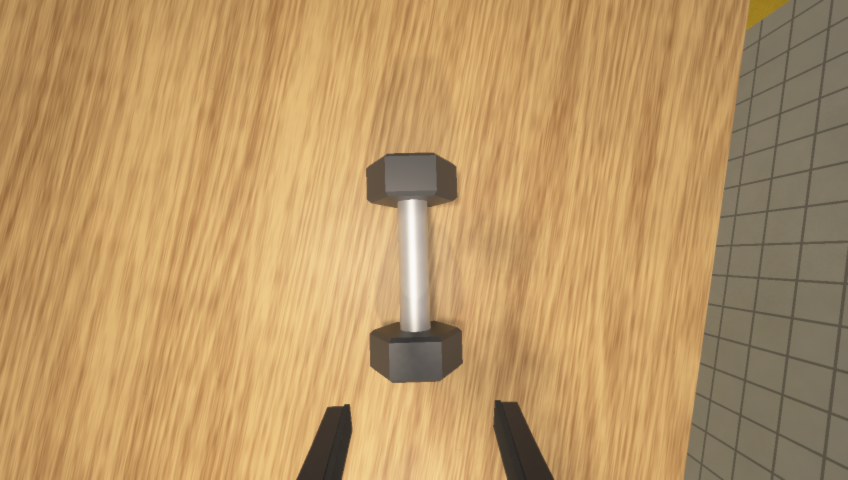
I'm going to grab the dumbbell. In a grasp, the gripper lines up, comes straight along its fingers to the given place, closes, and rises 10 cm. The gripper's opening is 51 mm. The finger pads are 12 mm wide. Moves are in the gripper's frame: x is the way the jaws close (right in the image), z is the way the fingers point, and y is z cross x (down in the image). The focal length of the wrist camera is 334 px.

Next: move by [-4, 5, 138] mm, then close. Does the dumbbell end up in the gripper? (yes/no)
no
